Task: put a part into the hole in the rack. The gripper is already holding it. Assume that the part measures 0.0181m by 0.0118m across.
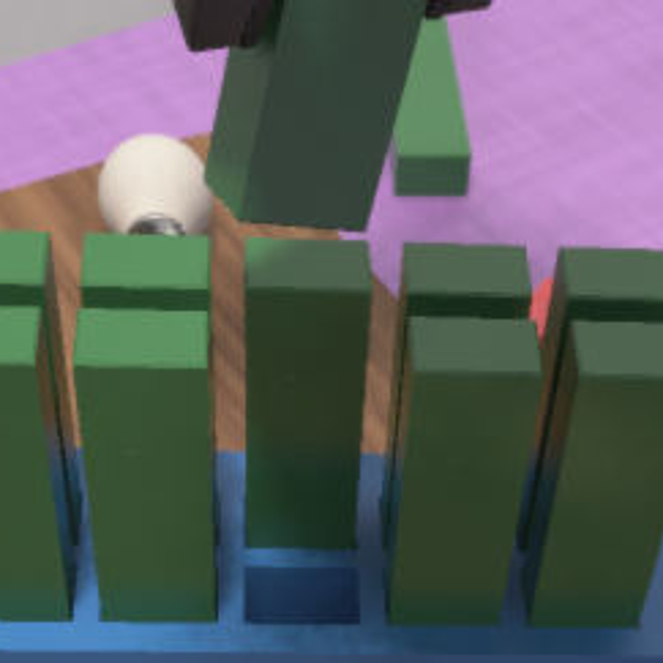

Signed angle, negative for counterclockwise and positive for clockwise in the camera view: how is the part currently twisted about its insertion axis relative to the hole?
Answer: -22°
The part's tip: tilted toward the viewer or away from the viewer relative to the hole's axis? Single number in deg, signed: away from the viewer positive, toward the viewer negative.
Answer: -16
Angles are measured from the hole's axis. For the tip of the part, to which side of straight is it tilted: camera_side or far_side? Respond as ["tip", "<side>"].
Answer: ["tip", "camera_side"]
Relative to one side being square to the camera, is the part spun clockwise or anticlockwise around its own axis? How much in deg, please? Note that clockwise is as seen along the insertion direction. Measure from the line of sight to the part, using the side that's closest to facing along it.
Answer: 28° anticlockwise
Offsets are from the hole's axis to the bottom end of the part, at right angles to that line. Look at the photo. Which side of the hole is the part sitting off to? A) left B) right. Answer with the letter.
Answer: A
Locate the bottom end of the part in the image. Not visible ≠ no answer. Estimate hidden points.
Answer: (284, 208)
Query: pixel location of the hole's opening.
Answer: (301, 595)
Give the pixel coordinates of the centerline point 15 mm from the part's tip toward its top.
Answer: (311, 88)
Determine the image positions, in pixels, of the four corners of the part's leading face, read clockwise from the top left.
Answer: (206, 184), (325, 196), (361, 232), (238, 222)
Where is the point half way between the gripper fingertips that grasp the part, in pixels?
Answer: (333, 8)
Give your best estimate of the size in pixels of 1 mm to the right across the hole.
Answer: 6.1
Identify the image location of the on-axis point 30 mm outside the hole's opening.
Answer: (306, 458)
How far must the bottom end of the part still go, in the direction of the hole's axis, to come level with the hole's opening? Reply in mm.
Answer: 72.6 mm
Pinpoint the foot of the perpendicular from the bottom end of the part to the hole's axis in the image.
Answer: (314, 209)
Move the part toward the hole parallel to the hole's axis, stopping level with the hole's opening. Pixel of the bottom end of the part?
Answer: (277, 595)
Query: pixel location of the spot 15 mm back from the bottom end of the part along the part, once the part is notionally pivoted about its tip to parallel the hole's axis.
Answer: (285, 100)
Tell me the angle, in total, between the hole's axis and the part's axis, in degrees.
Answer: 20
